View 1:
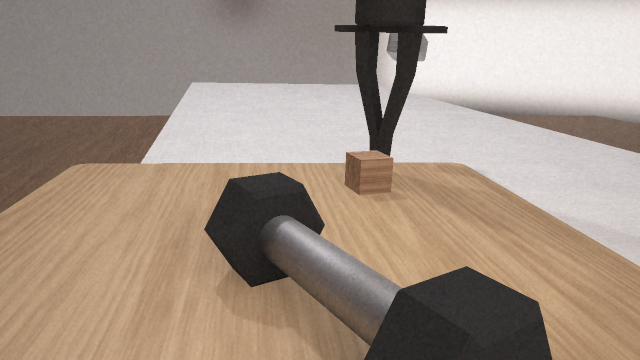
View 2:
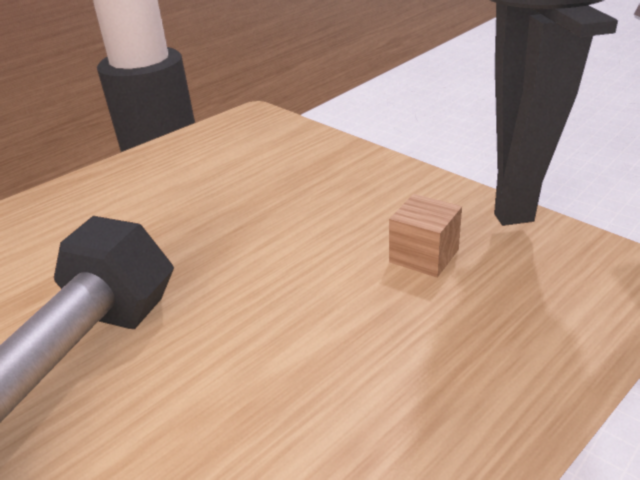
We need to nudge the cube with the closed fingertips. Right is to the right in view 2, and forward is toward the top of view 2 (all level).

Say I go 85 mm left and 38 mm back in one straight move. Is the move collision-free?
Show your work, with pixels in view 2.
Path of the gripper's tip: [513, 217] to [378, 263]
Height above the table: 10 mm to 10 mm
After 28 mm, a finger hits the cube at [462, 206].
Answer: No
